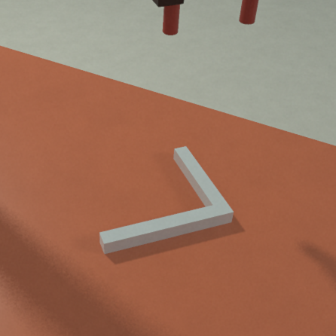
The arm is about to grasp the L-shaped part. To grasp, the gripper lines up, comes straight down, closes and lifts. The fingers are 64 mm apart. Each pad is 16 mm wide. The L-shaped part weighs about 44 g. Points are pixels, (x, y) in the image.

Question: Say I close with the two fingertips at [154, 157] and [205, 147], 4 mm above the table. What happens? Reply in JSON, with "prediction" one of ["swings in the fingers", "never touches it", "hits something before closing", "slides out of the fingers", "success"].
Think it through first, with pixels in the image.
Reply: Way in: clear.
The fingers overlap it by 11 mm from their tips.
They meet a corner or a slope.
That's too steep for friction to hold.
Answer: {"prediction": "slides out of the fingers"}
